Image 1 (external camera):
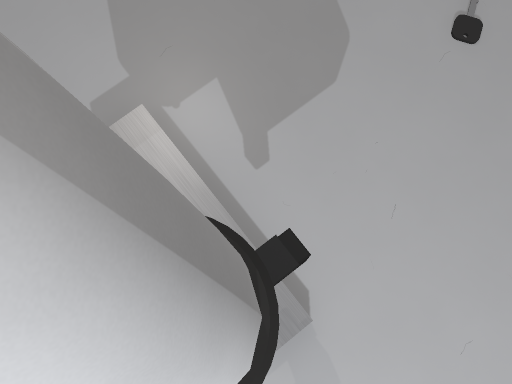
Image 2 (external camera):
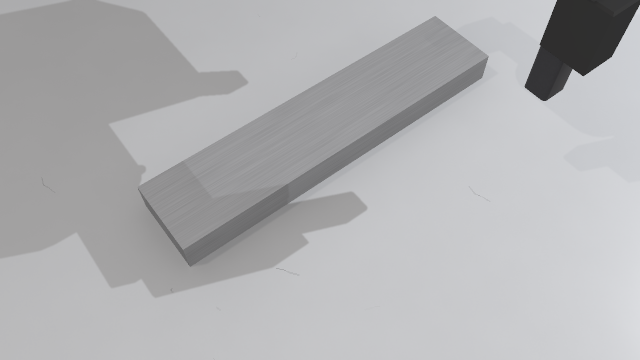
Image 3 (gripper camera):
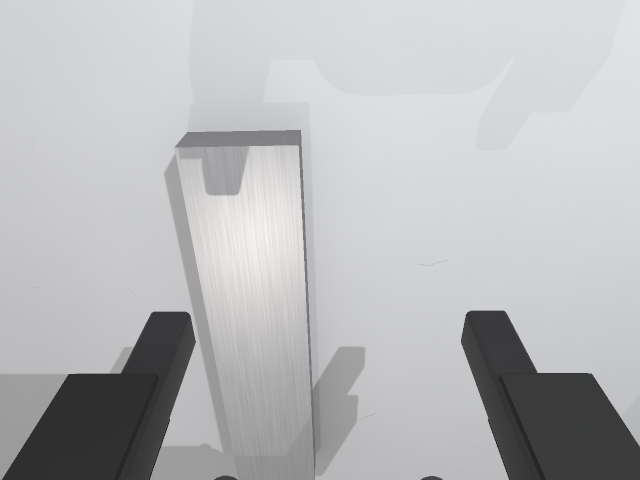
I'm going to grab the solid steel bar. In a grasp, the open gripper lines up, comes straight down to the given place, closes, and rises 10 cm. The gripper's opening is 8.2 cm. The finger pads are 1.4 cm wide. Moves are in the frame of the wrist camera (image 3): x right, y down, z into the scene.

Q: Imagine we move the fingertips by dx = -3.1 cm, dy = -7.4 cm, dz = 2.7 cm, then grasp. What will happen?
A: The fingers miss it, and close on air.

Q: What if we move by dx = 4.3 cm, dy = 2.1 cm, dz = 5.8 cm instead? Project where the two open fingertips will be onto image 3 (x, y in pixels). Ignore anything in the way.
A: [328, 351] and [519, 351]

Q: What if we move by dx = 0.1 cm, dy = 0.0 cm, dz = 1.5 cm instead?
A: [209, 319] and [453, 319]
